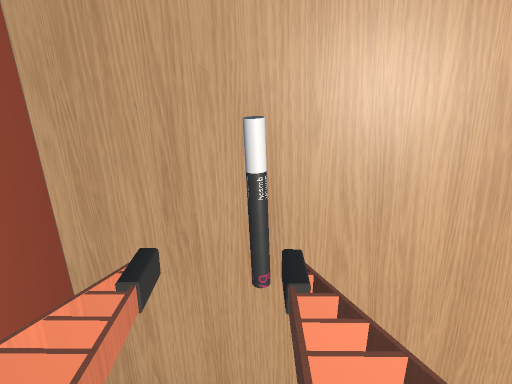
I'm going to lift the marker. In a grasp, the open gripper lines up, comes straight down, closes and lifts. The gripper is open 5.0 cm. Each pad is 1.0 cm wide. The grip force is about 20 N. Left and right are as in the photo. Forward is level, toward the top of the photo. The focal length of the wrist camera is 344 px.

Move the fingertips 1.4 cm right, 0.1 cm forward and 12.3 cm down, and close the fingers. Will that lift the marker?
No.
